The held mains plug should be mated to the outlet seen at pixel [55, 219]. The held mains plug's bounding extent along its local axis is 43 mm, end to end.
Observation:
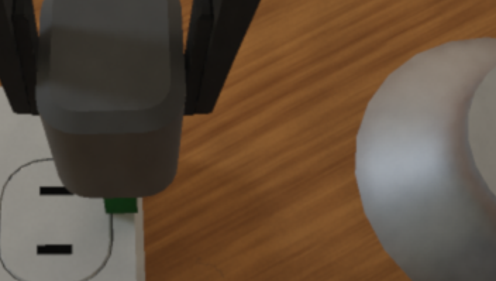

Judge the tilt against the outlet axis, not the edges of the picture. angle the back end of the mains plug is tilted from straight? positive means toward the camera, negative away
+4°
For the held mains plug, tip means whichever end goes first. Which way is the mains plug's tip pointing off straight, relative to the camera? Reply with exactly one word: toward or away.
away
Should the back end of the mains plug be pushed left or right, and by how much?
Right, 3°
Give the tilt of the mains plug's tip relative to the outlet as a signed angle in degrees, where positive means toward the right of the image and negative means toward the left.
+3°
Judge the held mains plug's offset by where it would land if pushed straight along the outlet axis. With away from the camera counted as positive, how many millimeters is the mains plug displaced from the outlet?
6.9 mm
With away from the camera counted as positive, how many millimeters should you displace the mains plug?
-6.9 mm
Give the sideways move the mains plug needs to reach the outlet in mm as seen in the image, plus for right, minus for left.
-13.6 mm
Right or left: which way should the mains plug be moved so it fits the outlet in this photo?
left
